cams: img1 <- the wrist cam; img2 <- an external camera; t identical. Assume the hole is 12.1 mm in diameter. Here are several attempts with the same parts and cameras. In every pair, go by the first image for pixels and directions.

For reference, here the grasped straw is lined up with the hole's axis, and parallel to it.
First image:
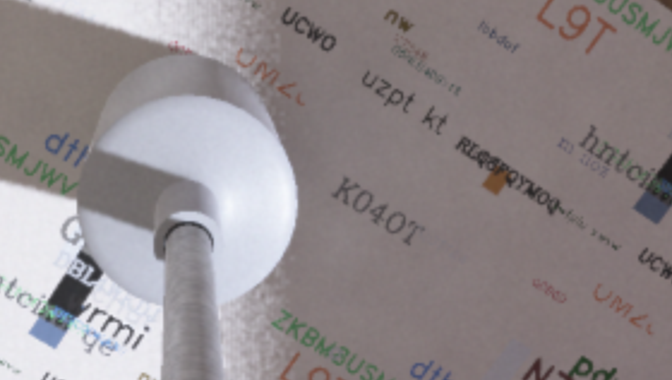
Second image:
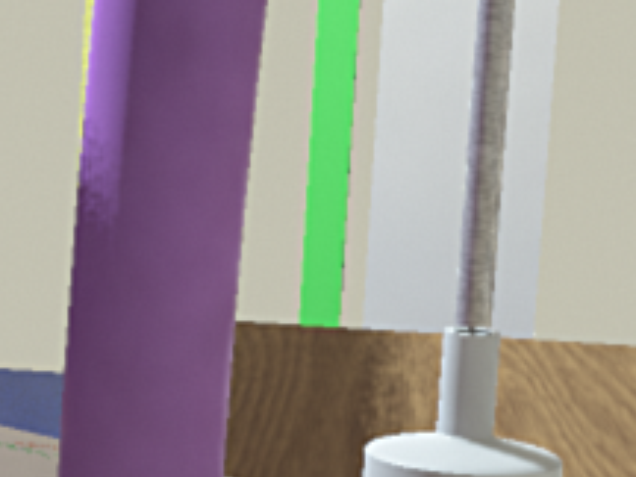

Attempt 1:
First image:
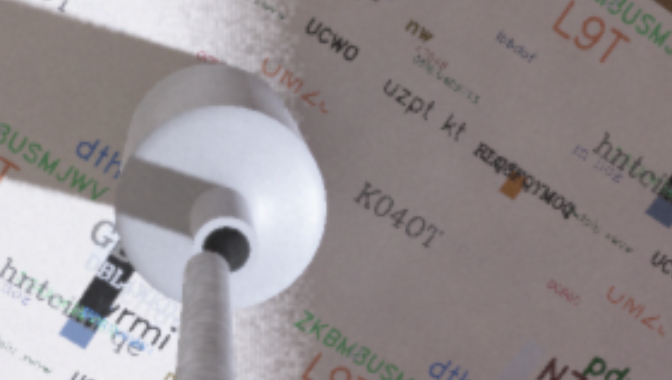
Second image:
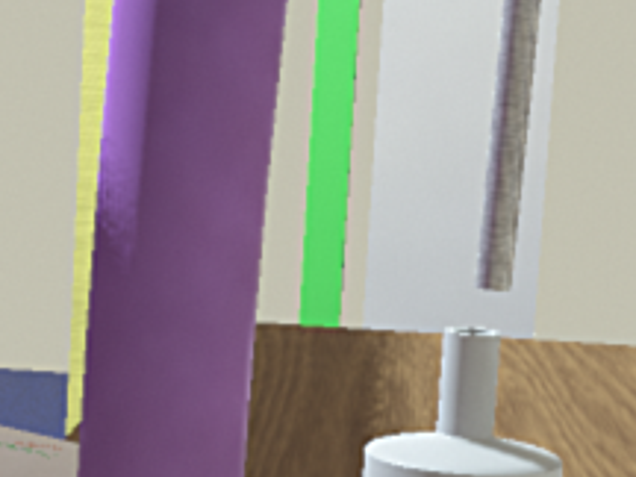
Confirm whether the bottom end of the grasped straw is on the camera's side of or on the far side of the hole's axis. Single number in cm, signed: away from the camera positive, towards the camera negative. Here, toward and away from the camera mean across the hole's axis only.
0.1
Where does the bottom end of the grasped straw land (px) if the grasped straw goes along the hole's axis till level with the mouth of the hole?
x=205, y=257
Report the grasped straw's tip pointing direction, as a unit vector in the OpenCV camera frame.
[-0.01, -0.22, 0.98]

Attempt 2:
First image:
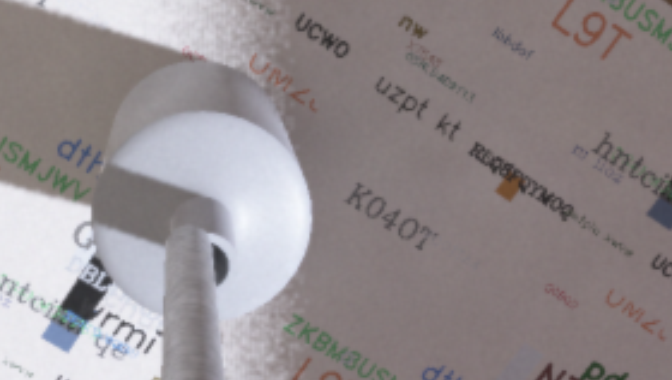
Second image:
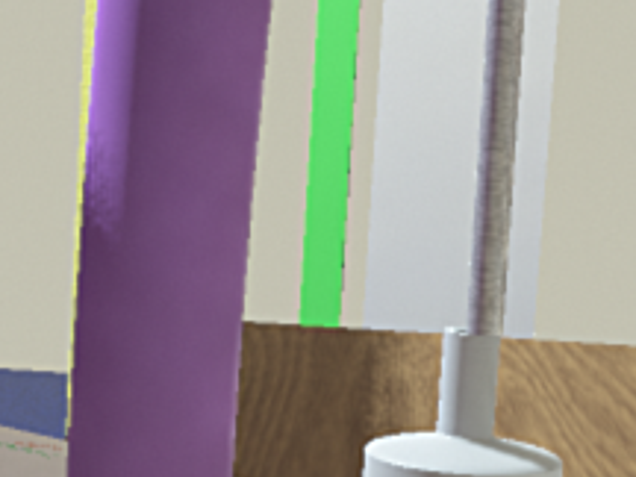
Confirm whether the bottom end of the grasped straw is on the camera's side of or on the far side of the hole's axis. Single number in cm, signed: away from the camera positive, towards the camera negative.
-0.5
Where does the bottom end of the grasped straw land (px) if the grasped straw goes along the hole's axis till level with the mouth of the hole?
x=188, y=247
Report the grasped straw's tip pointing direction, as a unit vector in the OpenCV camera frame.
[-0.04, -0.26, 0.96]

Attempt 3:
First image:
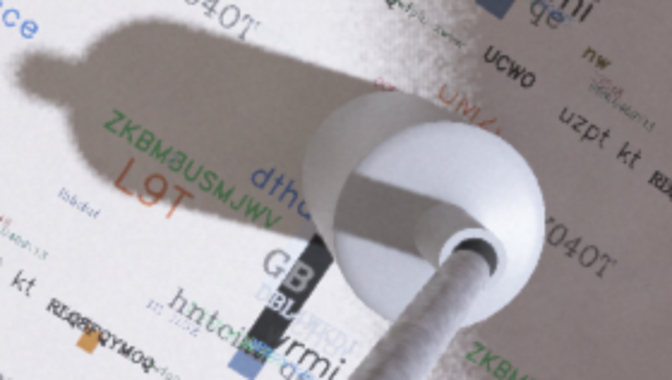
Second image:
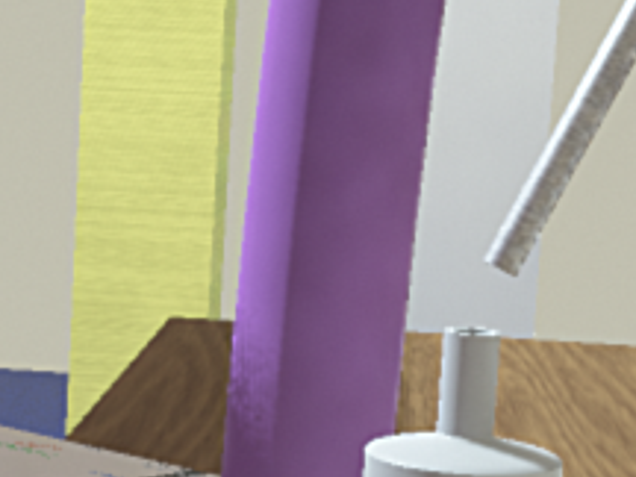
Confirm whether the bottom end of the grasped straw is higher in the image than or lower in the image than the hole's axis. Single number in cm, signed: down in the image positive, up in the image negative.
-0.2
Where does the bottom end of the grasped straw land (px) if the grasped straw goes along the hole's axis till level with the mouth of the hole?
x=446, y=252
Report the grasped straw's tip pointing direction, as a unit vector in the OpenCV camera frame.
[0.38, -0.22, 0.90]

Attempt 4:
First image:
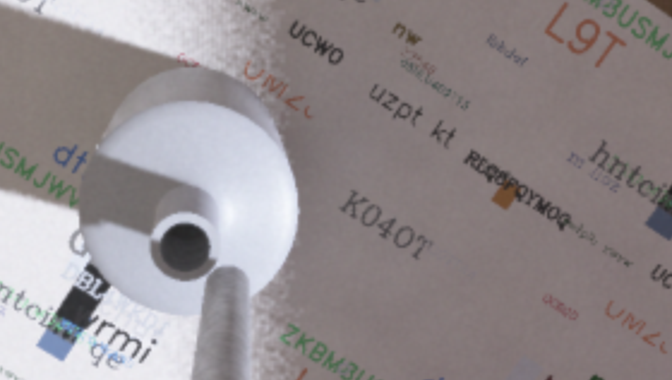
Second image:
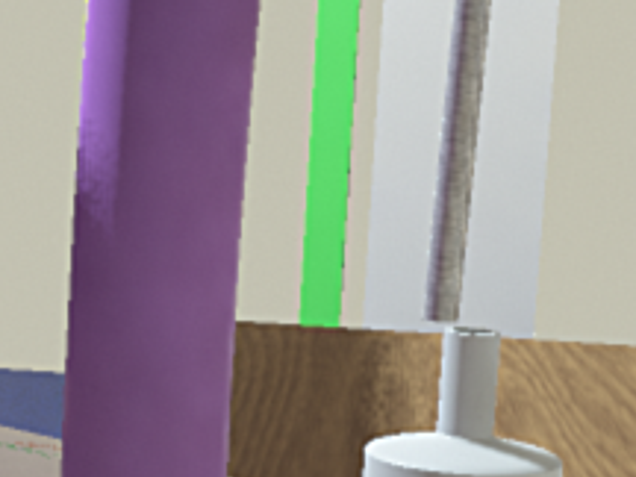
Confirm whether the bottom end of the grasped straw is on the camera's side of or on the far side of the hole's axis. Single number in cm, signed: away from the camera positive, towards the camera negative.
0.9
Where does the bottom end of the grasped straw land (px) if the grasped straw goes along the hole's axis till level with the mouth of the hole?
x=227, y=285
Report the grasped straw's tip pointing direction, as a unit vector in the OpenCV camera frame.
[0.02, -0.19, 0.98]
